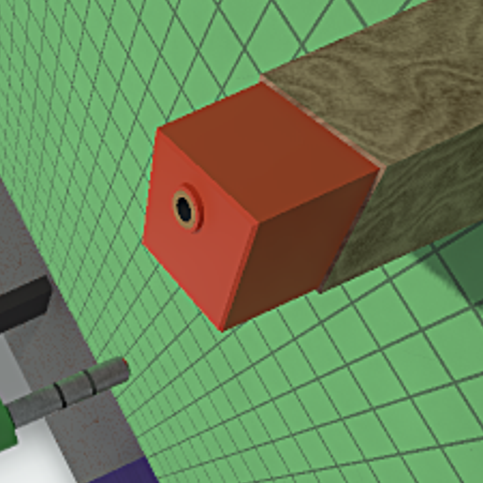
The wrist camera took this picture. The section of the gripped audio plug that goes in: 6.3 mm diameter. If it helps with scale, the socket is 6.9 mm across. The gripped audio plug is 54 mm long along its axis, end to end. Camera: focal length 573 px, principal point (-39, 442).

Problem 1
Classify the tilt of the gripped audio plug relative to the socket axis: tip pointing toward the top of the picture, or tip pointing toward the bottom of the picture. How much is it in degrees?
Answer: 1.0° down

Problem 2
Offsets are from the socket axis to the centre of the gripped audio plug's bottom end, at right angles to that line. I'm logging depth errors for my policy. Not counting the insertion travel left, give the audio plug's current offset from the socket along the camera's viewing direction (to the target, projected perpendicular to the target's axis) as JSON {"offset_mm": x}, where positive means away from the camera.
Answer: {"offset_mm": -28.2}

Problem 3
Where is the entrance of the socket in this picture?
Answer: (183, 209)

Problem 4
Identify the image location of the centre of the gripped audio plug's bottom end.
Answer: (126, 366)

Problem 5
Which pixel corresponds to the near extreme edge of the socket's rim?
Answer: (189, 205)

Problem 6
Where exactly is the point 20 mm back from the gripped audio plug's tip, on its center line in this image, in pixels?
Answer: (46, 401)

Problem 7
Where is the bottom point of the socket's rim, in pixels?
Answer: (188, 221)

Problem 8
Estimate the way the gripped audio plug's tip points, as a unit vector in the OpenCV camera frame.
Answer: [0.92, -0.40, 0.01]

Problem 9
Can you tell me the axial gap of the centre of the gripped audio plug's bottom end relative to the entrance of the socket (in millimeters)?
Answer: 41.7

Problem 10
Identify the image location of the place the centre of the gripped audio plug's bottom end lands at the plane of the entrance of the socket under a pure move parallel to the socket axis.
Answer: (286, 293)

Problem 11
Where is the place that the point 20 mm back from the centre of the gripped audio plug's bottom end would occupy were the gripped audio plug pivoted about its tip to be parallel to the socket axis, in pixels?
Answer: (47, 402)
